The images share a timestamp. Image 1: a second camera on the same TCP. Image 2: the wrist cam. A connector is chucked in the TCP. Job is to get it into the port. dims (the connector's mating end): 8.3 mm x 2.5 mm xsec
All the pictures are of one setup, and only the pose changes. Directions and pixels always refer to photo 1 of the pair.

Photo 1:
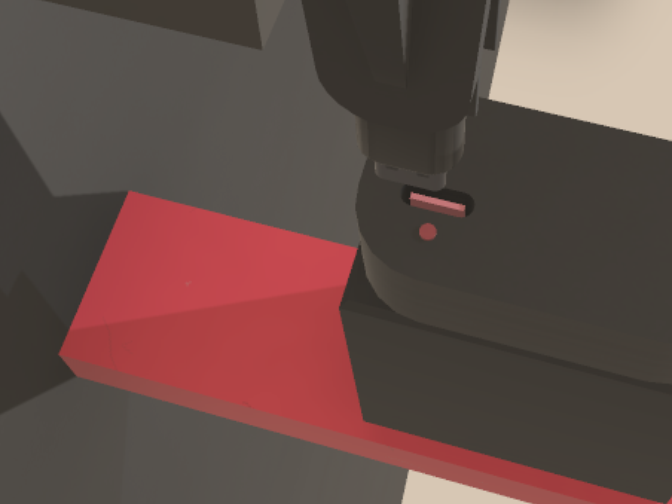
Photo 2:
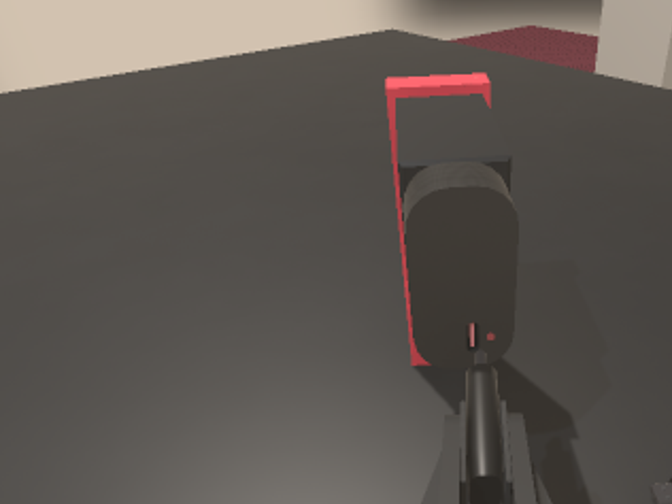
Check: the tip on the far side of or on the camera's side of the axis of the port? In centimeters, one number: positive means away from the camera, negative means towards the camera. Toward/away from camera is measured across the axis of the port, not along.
-0.02

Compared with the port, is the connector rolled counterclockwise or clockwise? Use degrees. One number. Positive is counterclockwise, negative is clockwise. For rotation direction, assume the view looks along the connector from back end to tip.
0.0

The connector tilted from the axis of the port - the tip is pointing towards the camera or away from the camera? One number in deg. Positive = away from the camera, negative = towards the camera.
-5.4
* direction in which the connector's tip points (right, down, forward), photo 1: [0.00, 0.62, 0.78]

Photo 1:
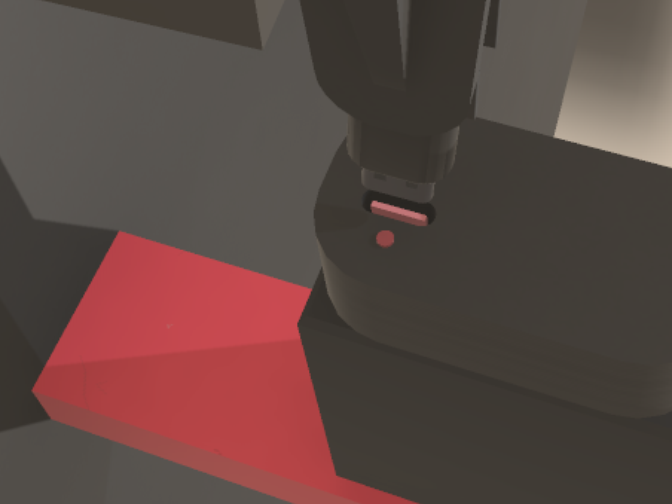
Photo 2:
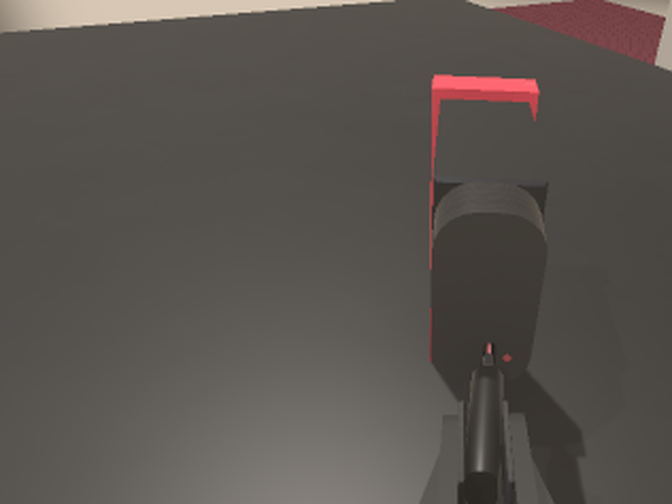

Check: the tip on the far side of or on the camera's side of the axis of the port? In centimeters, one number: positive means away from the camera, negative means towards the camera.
+0.03

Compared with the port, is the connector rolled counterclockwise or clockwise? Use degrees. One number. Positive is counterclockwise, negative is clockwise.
+3.6

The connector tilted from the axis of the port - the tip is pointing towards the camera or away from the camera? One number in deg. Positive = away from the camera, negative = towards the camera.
-1.6
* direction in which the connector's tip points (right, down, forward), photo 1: [-0.06, 0.66, 0.75]

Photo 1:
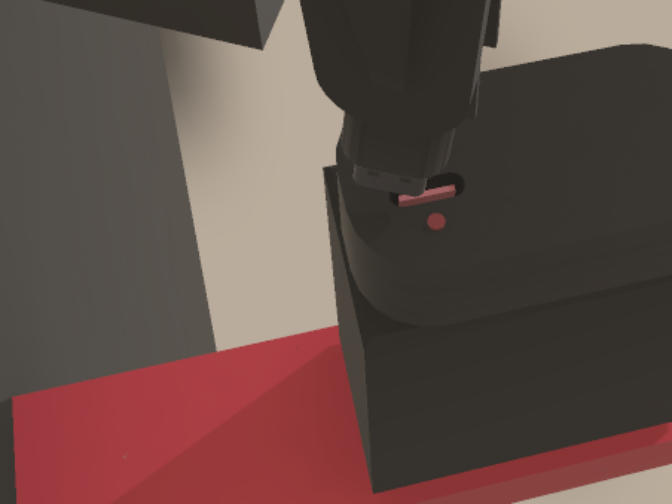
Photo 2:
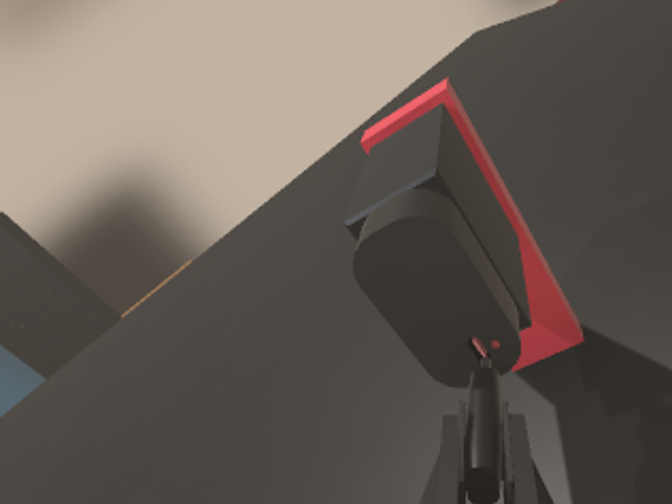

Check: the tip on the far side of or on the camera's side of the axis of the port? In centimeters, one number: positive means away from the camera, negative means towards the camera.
-0.06

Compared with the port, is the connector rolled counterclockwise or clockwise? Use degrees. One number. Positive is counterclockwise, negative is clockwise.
-23.3

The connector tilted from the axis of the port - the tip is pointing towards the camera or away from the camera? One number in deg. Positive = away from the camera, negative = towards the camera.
-1.5
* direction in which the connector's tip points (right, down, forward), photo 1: [-0.11, 0.64, 0.76]
